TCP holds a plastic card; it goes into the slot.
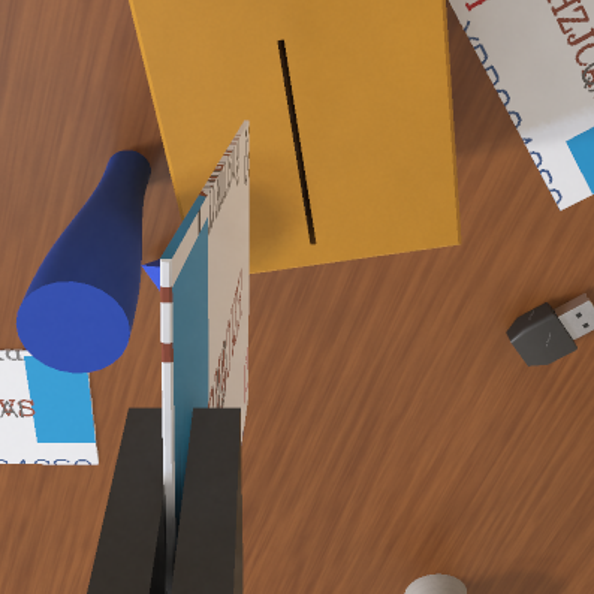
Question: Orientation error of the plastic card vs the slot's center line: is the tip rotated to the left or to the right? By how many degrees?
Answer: right, 2°
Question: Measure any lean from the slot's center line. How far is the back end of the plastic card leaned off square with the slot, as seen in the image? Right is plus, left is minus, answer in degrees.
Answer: -2°
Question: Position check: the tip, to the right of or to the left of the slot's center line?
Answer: left
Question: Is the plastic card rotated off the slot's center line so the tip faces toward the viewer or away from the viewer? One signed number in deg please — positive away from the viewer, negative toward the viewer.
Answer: 16
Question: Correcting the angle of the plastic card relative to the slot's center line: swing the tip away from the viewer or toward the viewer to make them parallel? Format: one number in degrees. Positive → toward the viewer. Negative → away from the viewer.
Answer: 16
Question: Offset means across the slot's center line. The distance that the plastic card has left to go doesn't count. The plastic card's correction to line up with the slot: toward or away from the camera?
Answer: Toward
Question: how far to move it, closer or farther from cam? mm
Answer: closer, 2 mm
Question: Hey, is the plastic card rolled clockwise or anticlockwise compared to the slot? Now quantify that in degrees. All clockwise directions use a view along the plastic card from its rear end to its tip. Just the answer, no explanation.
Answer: clockwise, 9°
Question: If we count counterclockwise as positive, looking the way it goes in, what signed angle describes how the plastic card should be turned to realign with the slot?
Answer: 9°
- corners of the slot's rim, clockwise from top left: [277, 43], [284, 42], [316, 241], [309, 242]
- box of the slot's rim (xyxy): [277, 42, 316, 242]
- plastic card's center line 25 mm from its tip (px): [235, 310]
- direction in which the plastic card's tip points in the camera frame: [0.05, -0.16, 0.99]
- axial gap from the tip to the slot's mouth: 46 mm
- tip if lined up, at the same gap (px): [308, 249]
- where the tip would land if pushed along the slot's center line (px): [249, 159]
